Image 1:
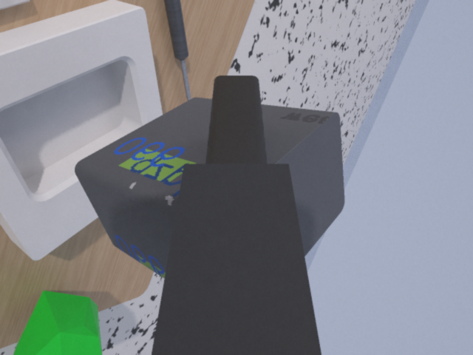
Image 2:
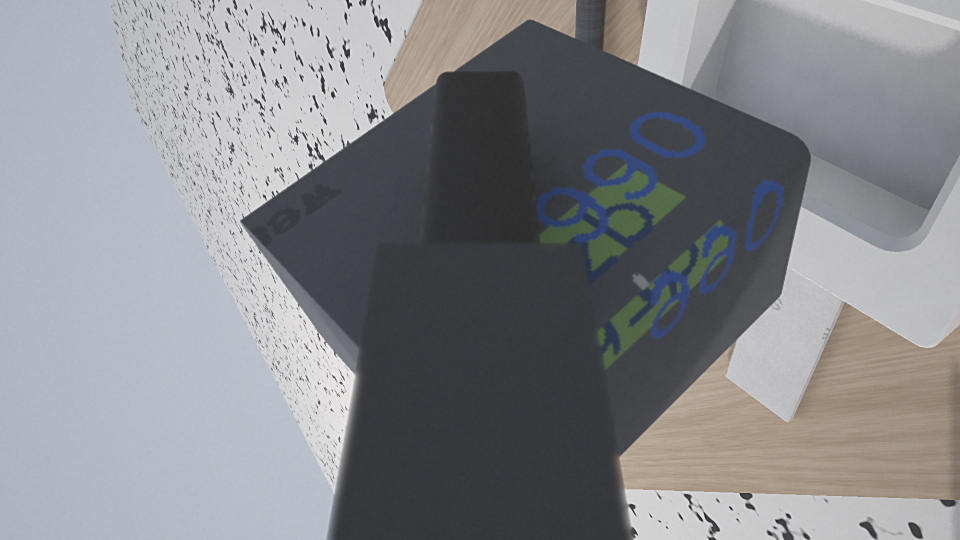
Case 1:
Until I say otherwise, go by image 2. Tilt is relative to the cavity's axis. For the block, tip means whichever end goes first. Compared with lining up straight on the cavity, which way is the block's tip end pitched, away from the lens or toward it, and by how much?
Toward the lens, 9°
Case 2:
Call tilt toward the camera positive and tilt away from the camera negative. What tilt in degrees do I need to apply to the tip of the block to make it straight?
-9°
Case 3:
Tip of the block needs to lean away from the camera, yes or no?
Yes
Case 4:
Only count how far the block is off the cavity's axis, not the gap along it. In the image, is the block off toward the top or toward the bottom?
Top
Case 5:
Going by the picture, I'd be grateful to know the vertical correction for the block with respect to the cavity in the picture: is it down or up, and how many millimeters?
Down, 2.2 mm
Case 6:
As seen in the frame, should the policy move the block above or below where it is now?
Below
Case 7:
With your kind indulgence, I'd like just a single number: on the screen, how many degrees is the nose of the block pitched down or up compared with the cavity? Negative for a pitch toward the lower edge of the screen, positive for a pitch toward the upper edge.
+13°
